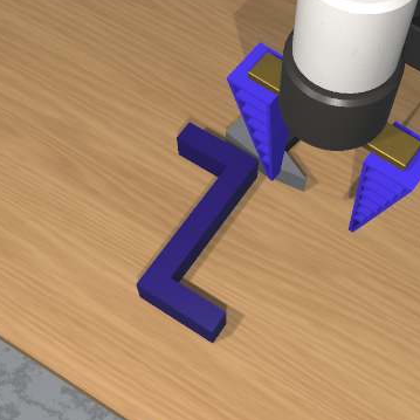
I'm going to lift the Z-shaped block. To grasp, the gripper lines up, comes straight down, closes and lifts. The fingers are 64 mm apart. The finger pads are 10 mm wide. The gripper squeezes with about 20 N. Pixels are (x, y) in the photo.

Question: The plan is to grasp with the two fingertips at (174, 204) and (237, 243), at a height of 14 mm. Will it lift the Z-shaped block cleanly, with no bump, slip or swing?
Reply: Yes
